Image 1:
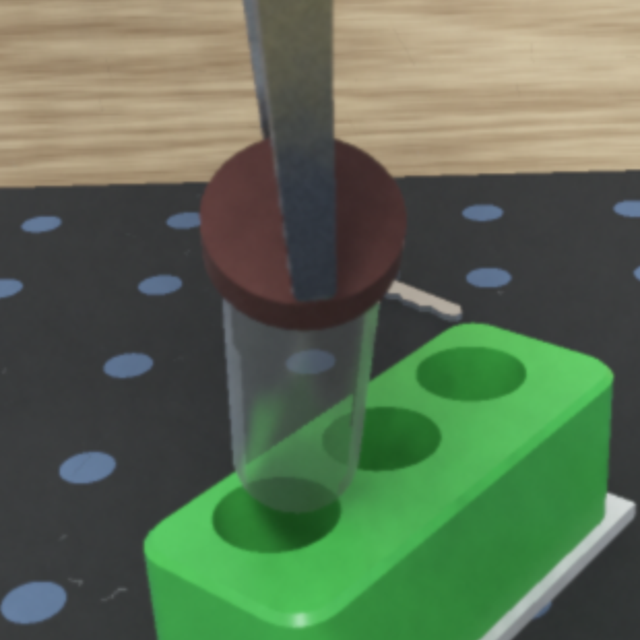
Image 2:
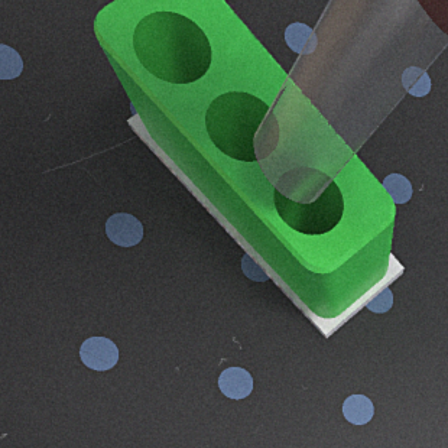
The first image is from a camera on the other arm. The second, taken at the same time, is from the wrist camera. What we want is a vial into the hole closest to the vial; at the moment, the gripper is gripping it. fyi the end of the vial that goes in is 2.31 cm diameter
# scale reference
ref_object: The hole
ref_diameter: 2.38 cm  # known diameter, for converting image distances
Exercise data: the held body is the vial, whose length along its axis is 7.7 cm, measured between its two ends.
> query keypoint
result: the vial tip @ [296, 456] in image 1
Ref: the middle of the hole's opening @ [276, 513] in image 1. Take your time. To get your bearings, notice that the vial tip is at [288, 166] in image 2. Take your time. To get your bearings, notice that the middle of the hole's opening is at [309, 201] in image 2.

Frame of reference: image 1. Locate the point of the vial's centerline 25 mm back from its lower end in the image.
[297, 394]

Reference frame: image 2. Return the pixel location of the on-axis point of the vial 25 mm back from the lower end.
[326, 112]

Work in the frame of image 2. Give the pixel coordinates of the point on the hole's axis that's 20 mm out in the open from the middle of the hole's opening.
[302, 153]

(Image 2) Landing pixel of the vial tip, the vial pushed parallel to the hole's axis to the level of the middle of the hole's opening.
[291, 185]

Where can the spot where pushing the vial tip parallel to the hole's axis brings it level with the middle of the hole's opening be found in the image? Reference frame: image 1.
[299, 492]

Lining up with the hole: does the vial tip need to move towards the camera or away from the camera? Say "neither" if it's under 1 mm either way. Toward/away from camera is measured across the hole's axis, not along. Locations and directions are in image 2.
Towards

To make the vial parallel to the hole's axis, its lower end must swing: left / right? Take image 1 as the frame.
Right
